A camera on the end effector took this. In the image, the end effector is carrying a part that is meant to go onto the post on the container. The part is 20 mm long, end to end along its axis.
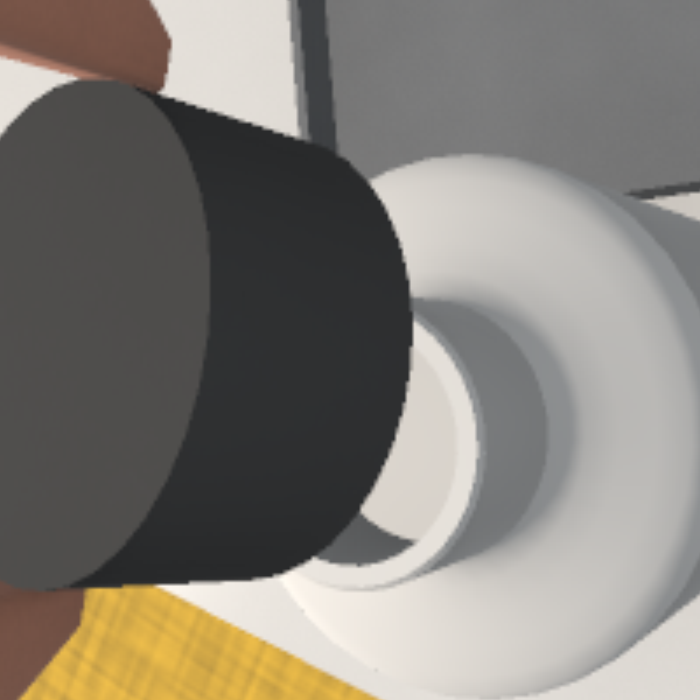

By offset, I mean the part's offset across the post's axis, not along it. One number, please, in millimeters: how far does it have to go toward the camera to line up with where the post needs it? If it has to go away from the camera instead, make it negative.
-10 mm
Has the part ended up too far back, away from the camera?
No
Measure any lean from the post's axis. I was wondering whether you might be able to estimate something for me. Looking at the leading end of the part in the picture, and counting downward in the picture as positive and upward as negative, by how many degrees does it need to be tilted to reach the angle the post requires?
-8°
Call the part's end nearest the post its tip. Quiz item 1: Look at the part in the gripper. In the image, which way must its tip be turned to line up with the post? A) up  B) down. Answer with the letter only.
A
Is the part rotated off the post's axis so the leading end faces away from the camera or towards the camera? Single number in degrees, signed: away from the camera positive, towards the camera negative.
-15
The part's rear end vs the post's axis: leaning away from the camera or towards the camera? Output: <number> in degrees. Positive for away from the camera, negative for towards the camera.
15
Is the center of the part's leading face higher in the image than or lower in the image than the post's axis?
Higher
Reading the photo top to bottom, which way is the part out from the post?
Toward the top
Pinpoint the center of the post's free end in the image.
(347,443)
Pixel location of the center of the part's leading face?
(255,355)
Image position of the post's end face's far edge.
(228,452)
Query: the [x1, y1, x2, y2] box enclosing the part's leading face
[126, 140, 414, 578]
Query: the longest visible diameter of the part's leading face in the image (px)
440 px
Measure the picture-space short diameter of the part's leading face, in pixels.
283 px
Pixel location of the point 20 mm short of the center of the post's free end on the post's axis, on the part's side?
(242,459)
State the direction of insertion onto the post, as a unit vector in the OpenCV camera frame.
[0.38, 0.00, 0.93]
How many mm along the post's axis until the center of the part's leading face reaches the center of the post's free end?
30 mm
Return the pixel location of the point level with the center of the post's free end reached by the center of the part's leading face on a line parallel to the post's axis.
(414,352)
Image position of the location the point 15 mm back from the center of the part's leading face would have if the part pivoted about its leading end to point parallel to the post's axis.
(141,358)
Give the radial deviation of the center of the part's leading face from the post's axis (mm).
14 mm
